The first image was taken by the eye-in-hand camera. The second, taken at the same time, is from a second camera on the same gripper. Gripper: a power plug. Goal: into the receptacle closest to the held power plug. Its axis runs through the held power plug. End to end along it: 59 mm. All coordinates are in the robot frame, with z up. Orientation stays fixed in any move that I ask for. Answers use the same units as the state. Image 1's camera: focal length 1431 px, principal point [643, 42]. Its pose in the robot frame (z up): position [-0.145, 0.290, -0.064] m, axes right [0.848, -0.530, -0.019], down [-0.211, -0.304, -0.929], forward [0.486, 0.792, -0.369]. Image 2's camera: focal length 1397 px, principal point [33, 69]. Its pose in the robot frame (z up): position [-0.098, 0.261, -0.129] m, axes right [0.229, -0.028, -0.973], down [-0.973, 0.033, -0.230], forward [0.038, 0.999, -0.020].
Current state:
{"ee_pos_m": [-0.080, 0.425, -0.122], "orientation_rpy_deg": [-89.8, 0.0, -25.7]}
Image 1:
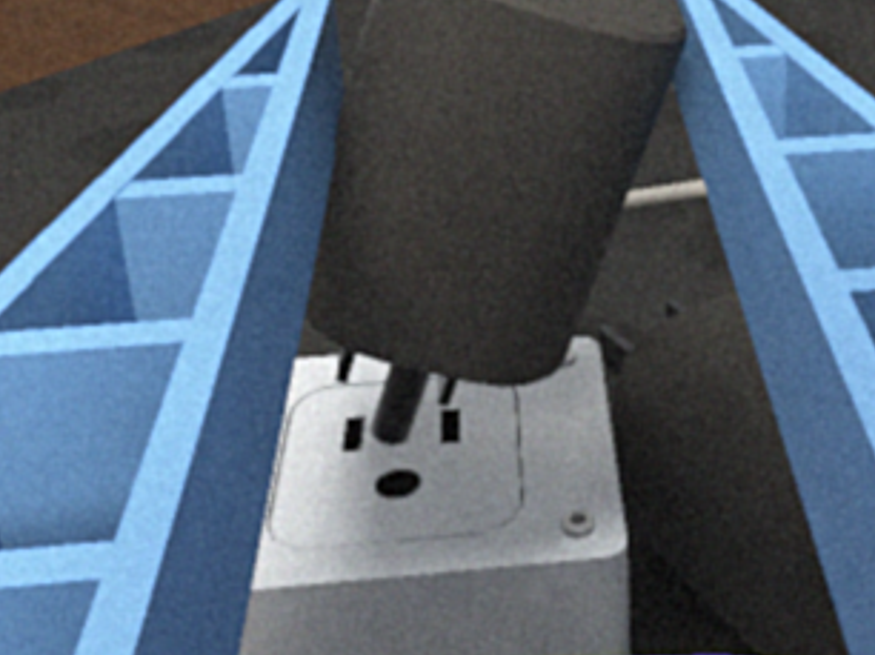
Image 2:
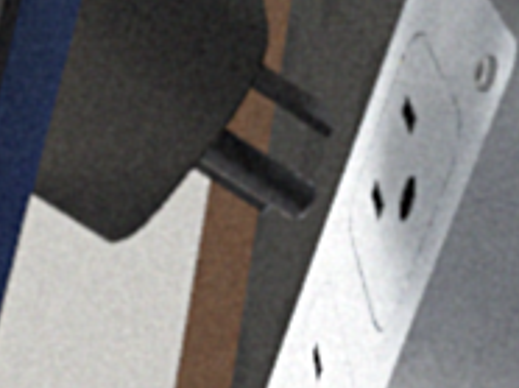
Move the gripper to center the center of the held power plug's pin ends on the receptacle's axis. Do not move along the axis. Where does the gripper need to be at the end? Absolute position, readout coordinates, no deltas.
[-0.077, 0.433, -0.122]
